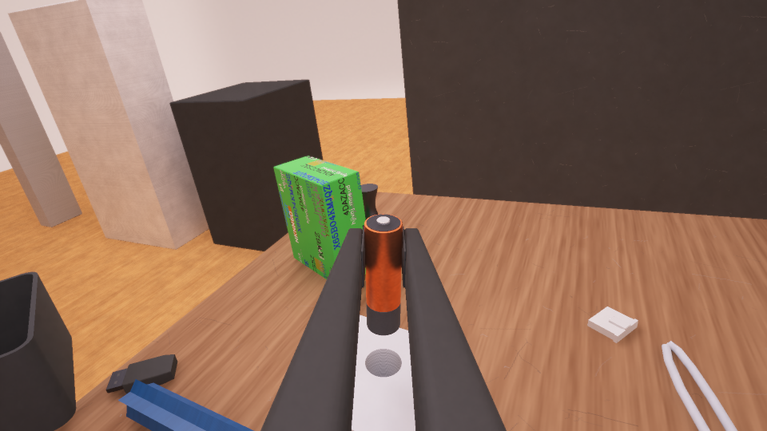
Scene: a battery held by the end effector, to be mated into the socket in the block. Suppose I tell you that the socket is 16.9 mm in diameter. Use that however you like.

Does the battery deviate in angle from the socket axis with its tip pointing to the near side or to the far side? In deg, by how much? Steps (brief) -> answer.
If it were straight, the battery would be seen about 47° from end-on
It's seen about 47° from end-on
Its back end leans 47 - 47 = 0°
Final answer: 0°

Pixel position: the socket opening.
(383, 362)

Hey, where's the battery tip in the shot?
(383, 324)

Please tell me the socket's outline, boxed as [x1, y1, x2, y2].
[365, 348, 401, 377]

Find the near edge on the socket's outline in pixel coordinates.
(383, 377)

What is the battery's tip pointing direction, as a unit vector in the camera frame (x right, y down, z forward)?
[0.00, 0.88, 0.47]

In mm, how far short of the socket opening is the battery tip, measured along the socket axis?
24.9 mm

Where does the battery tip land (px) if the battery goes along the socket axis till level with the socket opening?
(383, 365)
